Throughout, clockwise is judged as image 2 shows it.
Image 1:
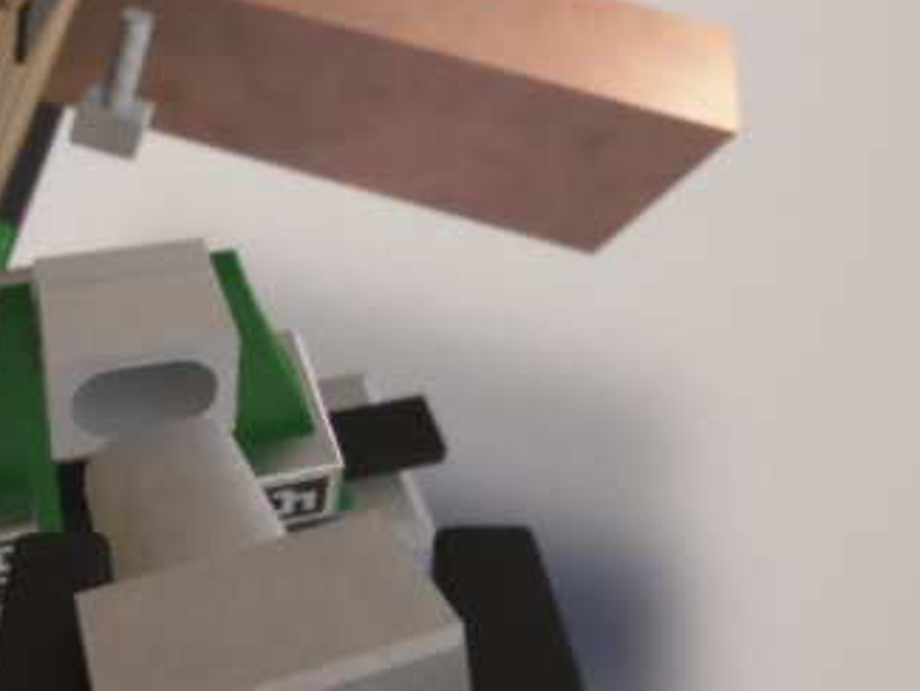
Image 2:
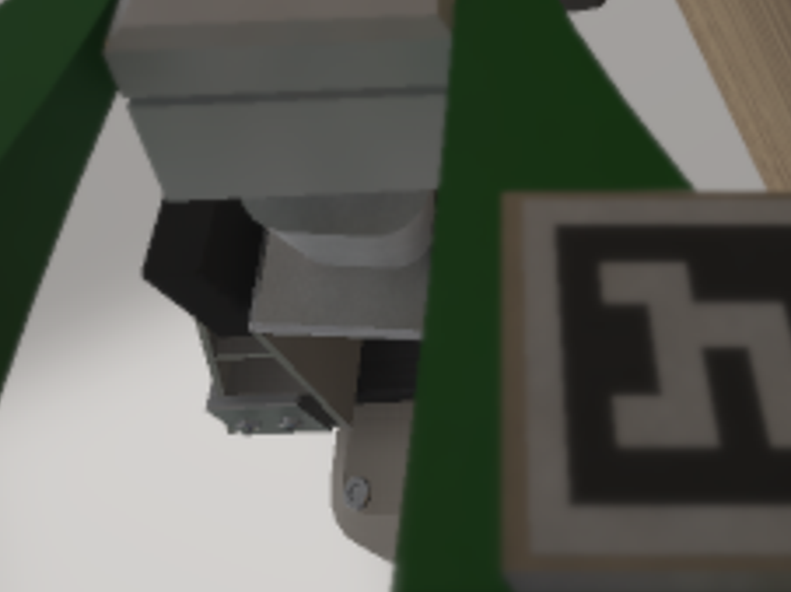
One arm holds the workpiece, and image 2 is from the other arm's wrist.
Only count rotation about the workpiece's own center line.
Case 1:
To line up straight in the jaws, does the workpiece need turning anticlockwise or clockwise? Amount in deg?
Anticlockwise, 5°

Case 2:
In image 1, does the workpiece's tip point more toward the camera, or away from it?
Away
